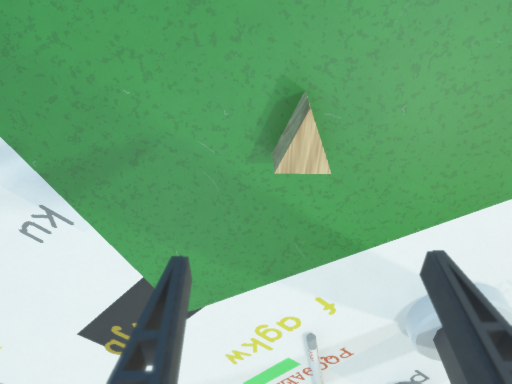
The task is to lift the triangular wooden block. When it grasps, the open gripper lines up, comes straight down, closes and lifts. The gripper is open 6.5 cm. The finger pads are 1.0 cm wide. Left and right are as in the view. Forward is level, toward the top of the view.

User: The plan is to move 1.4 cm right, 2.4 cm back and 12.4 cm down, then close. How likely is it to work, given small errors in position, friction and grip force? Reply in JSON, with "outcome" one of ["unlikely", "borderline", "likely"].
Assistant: {"outcome": "borderline"}
